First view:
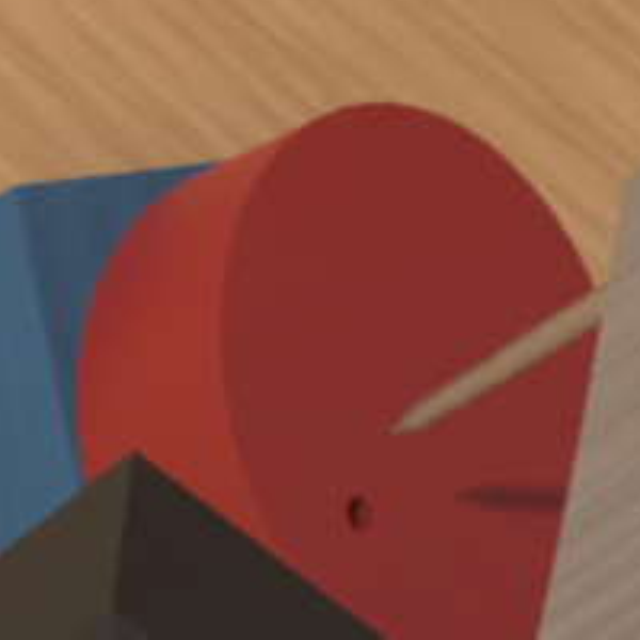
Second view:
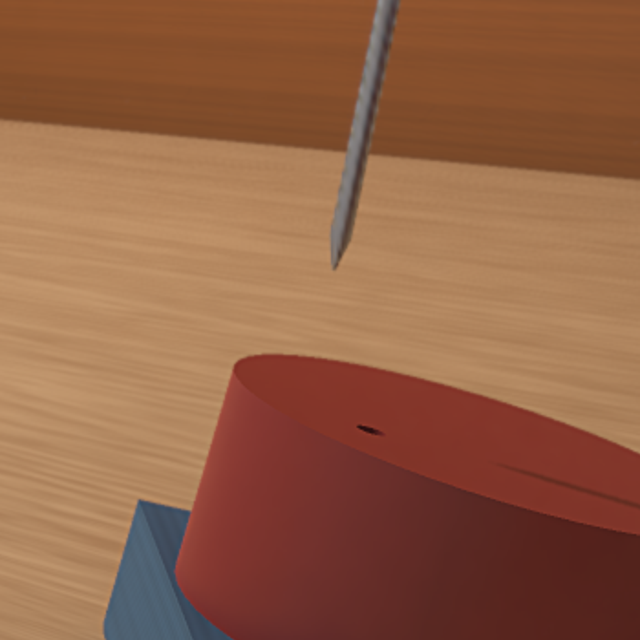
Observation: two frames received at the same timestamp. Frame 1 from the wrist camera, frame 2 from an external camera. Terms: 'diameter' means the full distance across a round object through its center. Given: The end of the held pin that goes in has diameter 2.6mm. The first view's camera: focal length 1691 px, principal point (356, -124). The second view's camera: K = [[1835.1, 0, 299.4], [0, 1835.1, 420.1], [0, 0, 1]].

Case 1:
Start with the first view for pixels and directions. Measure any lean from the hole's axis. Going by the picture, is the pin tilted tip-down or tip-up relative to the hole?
tip-down

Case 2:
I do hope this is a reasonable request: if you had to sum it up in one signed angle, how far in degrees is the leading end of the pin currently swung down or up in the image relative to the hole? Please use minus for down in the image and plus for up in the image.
-10°

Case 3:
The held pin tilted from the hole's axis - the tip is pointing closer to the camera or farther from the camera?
Farther

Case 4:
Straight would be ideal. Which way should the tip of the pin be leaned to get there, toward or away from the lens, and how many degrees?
Toward the lens, 3°

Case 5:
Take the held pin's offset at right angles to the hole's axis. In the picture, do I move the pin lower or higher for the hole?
Move it lower in the picture.

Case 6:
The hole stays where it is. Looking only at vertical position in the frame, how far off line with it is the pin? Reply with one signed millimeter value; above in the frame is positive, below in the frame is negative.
+7 mm

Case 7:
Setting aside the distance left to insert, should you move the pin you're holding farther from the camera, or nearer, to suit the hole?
Farther

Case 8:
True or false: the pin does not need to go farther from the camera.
False
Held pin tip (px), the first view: (392, 431)
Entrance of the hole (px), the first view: (359, 513)
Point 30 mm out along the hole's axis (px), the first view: (574, 461)
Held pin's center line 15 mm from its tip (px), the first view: (490, 372)
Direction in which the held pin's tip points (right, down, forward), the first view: [-0.58, 0.56, 0.59]
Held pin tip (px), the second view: (333, 270)
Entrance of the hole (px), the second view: (371, 430)
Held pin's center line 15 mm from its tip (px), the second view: (360, 142)
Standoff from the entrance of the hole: 16 mm
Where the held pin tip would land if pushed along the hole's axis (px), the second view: (294, 399)
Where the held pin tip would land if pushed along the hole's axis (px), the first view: (288, 461)

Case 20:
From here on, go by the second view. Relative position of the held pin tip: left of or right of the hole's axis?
Left
